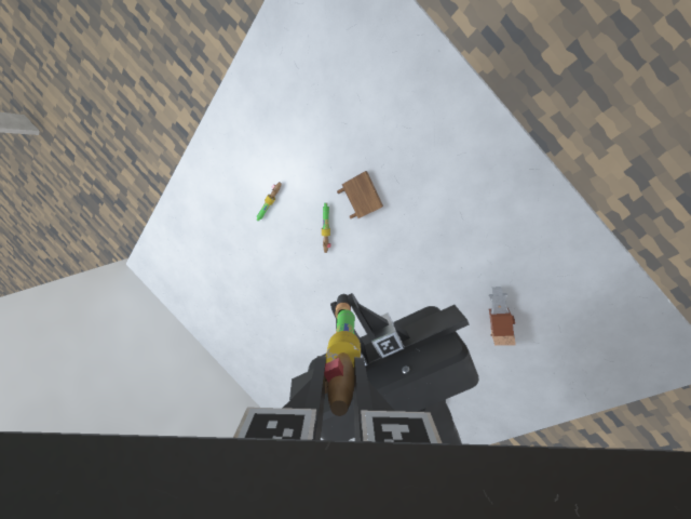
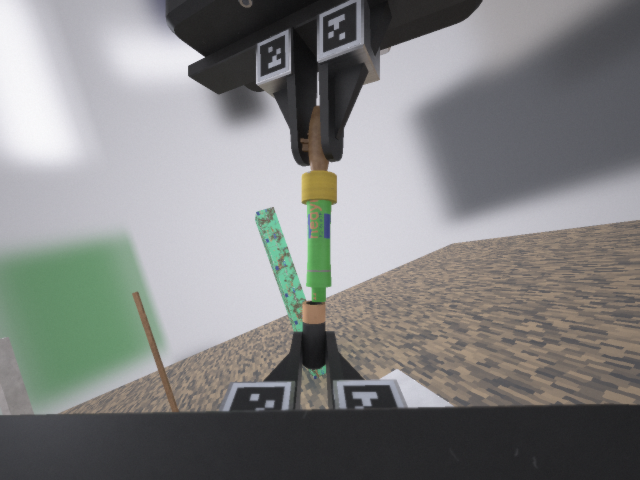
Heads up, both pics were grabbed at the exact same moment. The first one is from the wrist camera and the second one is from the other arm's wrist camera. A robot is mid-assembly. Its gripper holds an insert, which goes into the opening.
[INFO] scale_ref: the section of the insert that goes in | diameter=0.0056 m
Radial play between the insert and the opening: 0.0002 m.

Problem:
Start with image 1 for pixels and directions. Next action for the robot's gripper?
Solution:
Tilt the insert's back end 3° to the far side, pivoting on its tip. Shift the insert 2 mm left. Then guide it straight in.

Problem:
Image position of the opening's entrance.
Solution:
(343, 314)

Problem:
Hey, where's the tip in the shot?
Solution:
(346, 314)

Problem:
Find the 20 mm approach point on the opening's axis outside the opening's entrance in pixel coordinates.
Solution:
(342, 330)

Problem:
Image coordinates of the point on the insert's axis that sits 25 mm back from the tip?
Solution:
(345, 333)

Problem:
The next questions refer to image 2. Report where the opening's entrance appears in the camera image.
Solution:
(313, 302)

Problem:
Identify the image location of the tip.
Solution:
(318, 300)

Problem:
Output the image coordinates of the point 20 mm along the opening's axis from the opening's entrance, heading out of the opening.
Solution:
(313, 251)

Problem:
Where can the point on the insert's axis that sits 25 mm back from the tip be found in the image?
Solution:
(319, 236)

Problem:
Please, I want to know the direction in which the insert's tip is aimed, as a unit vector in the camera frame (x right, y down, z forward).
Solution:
[0.00, 1.00, -0.06]

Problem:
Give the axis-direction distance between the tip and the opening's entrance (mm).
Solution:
1 mm

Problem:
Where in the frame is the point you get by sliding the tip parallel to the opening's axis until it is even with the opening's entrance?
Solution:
(318, 303)

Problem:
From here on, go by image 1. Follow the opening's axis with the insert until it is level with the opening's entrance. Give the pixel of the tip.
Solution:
(346, 314)
